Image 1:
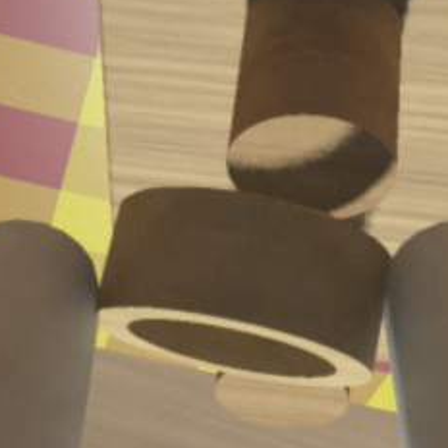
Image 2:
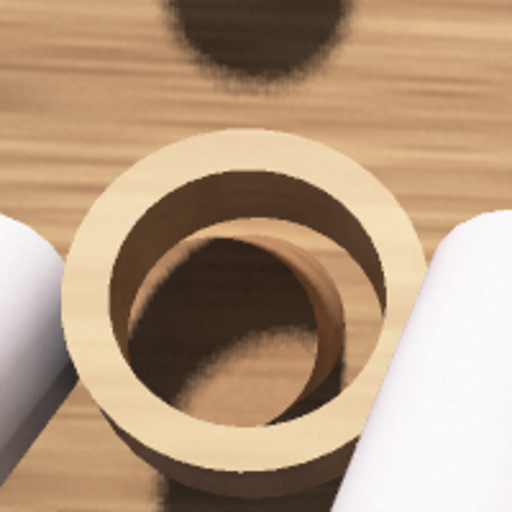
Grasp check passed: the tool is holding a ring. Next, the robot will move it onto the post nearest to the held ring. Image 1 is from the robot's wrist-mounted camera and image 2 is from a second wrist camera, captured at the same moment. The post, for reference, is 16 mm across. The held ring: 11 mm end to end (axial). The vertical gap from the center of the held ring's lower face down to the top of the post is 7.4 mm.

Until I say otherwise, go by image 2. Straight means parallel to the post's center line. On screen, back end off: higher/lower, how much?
Higher, 19°
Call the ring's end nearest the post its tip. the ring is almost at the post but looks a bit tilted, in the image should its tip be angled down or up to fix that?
its tip should be angled up.
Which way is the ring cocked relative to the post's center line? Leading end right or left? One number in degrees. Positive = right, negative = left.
-6
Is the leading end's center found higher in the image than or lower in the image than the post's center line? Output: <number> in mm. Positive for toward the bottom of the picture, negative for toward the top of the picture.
-0.6
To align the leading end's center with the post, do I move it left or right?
Left
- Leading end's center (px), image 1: (255, 234)
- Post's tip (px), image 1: (311, 170)
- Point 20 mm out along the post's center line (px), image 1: (294, 357)
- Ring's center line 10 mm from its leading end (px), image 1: (232, 341)
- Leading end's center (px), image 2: (258, 335)
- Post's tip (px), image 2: (216, 336)
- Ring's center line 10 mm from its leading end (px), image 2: (250, 299)
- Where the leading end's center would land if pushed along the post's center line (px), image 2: (273, 329)
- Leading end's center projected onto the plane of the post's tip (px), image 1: (263, 169)
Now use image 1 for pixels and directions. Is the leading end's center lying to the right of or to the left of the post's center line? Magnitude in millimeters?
Left, 4.5 mm
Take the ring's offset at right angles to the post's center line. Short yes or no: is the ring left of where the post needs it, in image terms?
Yes
